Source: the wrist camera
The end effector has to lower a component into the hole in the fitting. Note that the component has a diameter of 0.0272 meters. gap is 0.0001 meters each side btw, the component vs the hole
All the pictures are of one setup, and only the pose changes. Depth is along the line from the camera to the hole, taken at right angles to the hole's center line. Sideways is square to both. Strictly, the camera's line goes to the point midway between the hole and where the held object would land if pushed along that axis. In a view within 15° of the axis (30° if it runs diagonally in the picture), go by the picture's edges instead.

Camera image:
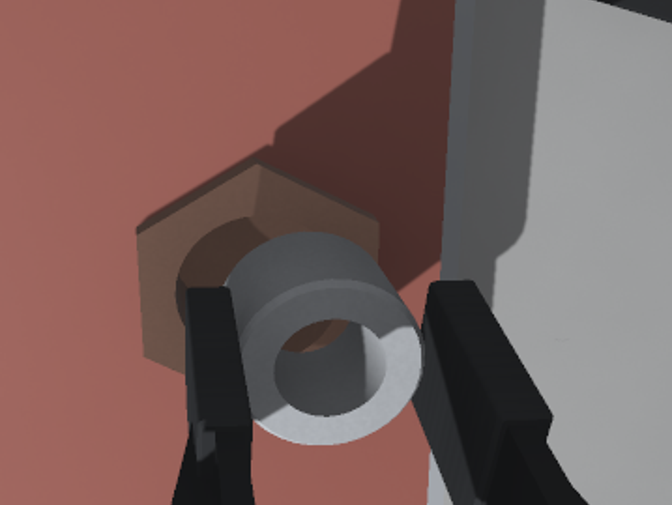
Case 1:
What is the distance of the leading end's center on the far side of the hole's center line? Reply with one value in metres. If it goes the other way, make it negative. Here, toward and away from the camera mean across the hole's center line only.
0.0023

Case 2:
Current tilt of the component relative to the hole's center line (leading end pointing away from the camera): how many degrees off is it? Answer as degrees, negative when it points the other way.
-1

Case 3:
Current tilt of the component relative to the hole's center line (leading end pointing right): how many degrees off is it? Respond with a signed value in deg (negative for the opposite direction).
-1

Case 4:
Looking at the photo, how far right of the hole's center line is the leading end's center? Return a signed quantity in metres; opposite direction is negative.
0.0059

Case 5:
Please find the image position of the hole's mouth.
(258, 291)

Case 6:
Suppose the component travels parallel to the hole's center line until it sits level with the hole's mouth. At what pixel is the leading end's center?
(296, 292)

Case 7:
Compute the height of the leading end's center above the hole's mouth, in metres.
0.0051 m

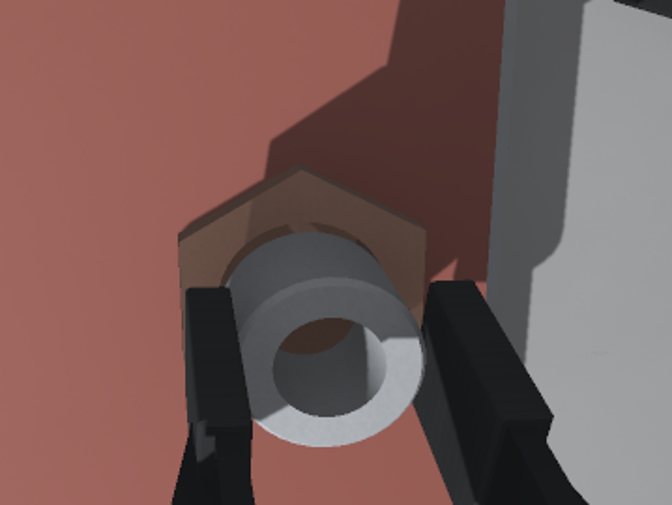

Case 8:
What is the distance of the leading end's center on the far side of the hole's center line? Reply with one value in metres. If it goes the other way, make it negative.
0.0000

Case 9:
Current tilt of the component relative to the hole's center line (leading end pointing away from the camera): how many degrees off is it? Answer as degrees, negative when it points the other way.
0

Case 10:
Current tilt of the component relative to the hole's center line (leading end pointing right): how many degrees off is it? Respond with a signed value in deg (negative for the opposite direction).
0

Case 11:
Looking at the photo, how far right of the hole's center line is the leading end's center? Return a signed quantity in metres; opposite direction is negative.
0.0000

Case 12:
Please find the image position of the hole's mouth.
(302, 300)

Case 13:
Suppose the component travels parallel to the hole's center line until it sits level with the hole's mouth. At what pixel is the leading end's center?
(302, 300)

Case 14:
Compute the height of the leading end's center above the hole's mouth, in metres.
0.0032 m

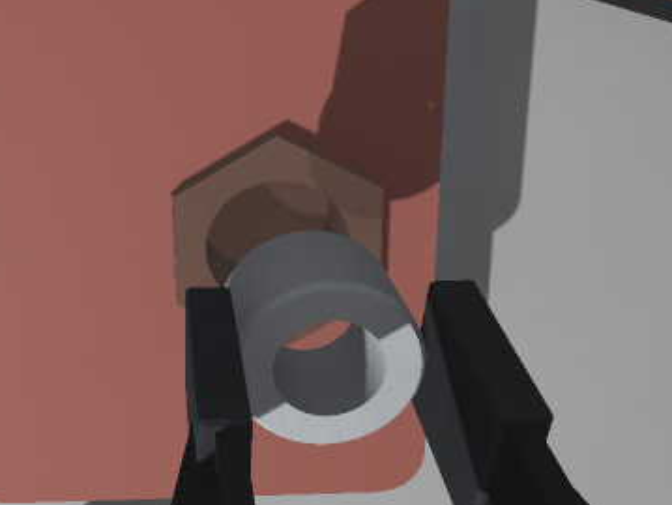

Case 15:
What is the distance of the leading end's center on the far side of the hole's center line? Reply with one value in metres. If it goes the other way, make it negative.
-0.0020

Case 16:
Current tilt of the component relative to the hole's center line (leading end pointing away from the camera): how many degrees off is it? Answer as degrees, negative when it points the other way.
-2

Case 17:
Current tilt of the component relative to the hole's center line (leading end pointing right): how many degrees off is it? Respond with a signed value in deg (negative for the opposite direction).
0

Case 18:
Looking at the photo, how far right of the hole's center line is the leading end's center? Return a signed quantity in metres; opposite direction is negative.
0.0010

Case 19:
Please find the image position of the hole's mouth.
(277, 248)

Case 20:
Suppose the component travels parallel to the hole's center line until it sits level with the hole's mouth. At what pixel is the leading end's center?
(279, 237)

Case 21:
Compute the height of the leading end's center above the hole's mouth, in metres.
0.0241 m

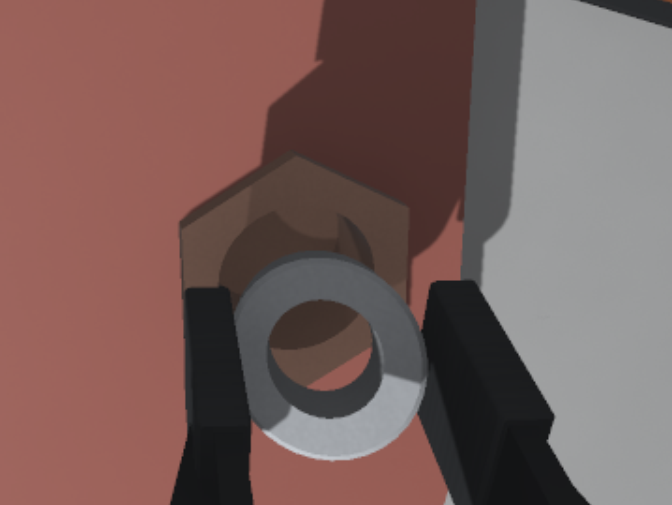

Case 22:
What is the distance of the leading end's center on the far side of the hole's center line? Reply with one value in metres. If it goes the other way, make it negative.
0.0033

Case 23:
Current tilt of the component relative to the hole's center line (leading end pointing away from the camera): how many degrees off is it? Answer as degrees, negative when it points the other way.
28

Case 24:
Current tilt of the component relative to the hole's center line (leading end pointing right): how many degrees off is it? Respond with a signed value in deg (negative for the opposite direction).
3

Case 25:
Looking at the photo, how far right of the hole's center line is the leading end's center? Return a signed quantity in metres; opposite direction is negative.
-0.0018

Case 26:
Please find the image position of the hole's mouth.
(296, 279)

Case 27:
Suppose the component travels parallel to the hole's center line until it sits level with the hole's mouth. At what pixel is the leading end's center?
(296, 298)

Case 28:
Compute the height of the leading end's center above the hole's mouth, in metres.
0.0118 m

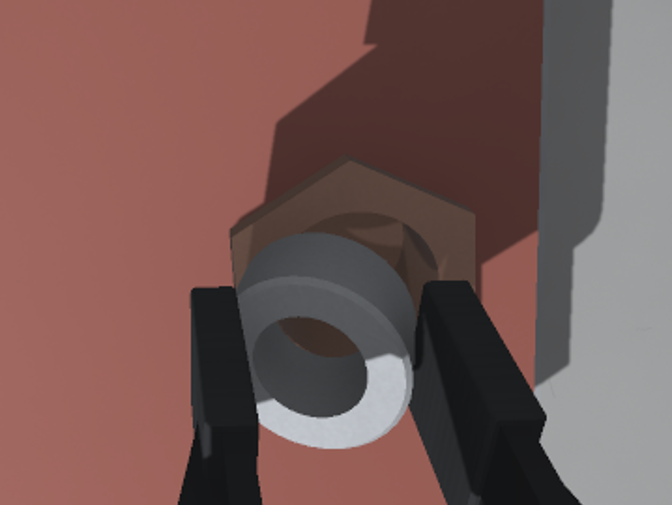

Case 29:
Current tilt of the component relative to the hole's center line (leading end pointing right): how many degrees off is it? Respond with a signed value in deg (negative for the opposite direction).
20

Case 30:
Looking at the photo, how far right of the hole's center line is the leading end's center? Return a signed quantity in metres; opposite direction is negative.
-0.0062

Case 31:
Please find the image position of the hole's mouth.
(355, 288)

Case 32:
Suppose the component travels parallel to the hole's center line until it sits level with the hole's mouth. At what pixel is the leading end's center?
(315, 292)

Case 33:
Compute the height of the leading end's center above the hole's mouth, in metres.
0.0060 m

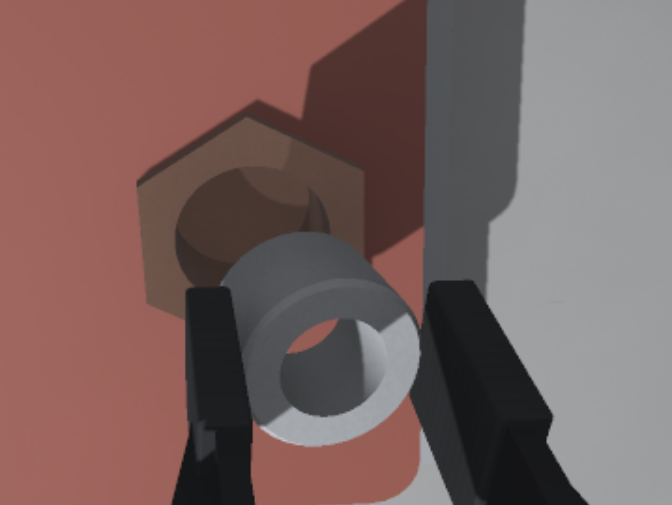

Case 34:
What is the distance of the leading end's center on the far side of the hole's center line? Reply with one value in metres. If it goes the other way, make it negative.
0.0062

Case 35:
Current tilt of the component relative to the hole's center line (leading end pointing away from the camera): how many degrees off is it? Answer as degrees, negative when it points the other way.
-5

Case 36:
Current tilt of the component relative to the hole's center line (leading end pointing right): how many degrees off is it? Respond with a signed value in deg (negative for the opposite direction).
-9

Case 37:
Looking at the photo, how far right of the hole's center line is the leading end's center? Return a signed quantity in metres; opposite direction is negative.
0.0028

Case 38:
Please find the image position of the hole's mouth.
(252, 239)

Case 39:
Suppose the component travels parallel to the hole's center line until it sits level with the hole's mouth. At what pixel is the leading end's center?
(277, 264)

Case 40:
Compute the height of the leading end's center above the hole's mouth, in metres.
0.0150 m

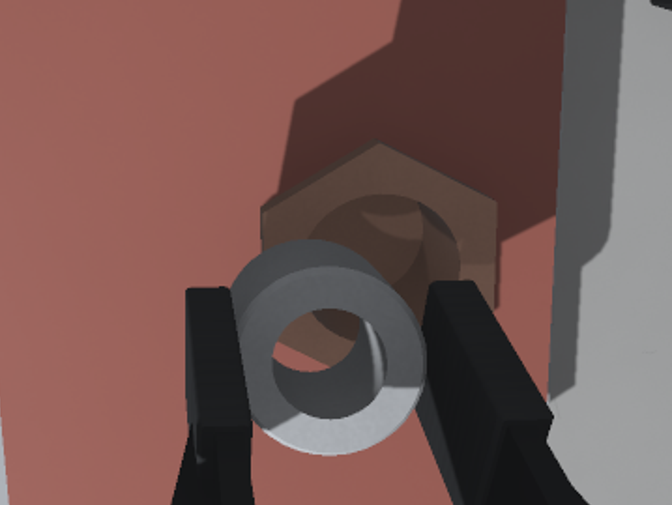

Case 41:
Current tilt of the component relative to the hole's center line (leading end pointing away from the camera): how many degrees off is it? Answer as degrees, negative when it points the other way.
7

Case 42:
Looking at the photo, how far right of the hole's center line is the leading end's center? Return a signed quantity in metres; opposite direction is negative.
-0.0143

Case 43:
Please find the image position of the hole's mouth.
(379, 270)

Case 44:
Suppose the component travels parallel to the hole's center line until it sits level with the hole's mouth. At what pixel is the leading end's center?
(295, 292)

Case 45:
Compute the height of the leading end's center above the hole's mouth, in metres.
0.0105 m

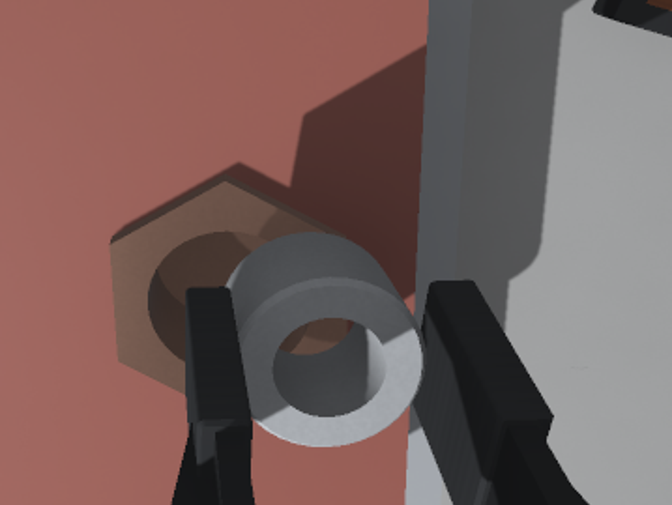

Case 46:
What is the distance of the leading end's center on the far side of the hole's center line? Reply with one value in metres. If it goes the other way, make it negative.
-0.0014

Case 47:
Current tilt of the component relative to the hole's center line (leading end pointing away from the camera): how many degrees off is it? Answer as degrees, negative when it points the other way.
1

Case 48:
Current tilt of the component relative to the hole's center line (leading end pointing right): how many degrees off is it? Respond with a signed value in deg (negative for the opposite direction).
-5

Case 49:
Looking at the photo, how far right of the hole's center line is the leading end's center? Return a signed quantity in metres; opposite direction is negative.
0.0124

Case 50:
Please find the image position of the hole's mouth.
(228, 305)

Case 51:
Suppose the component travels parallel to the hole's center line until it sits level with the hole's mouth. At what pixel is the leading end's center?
(302, 291)

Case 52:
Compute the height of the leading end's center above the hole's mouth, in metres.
0.0057 m
